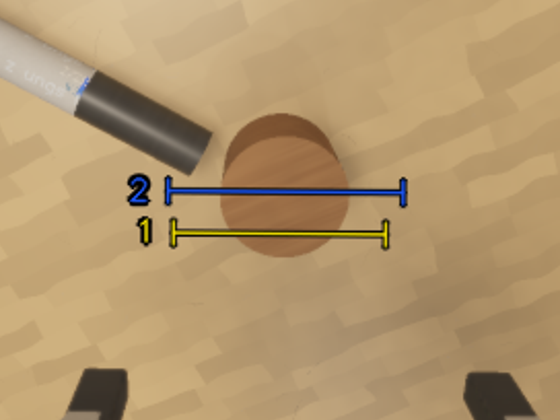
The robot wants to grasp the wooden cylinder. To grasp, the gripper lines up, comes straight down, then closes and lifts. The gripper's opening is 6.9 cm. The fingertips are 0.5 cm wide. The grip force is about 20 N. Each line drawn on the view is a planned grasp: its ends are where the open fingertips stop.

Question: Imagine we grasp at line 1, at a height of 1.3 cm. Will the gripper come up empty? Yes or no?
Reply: Yes
